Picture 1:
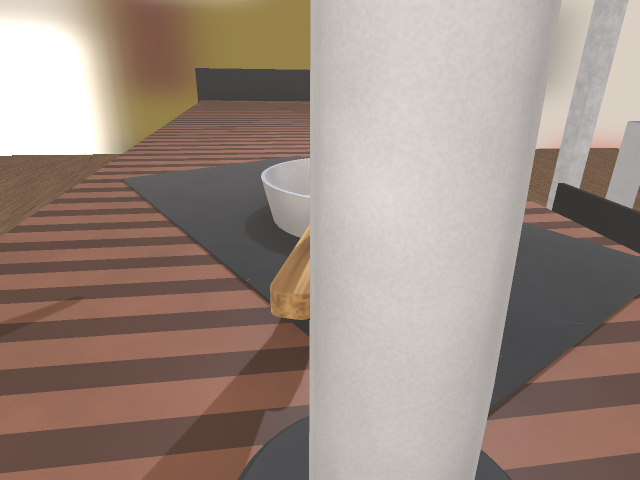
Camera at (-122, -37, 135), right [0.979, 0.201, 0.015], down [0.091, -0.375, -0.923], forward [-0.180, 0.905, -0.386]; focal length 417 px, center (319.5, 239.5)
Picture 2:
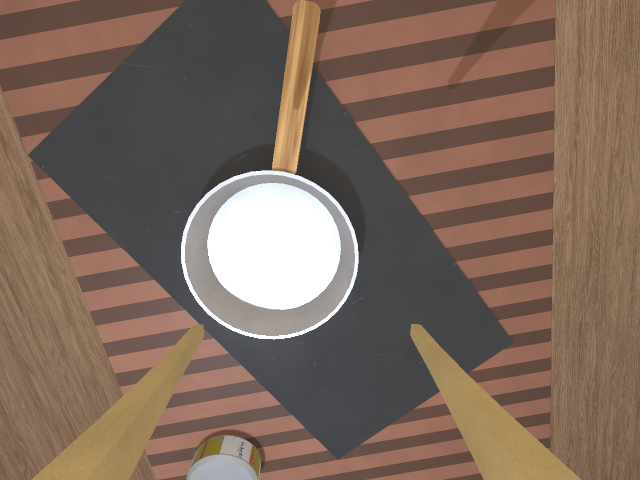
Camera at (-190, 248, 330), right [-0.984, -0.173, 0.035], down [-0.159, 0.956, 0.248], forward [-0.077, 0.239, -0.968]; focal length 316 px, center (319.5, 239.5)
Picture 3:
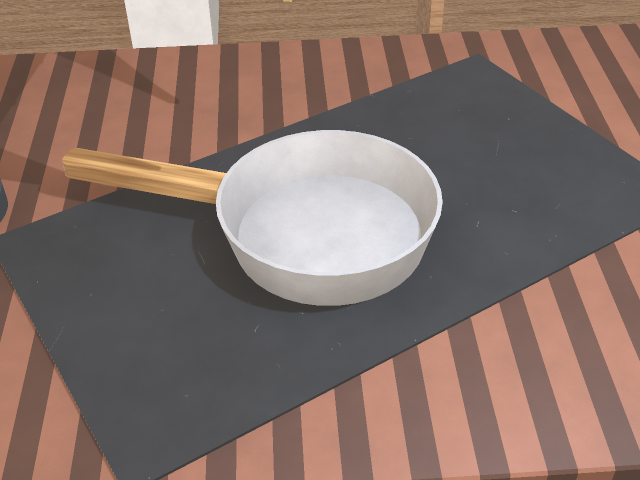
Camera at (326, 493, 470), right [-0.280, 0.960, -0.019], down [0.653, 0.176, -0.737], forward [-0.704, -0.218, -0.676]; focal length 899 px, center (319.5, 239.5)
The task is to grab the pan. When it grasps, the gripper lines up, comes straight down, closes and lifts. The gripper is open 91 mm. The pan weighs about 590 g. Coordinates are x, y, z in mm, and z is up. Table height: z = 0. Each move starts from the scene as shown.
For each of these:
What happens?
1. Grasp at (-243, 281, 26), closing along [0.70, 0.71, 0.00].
It swings in the fingers, since they grip too far from its center of mass.
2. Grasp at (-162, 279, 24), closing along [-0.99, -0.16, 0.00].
A finger hits the pan on the way in.
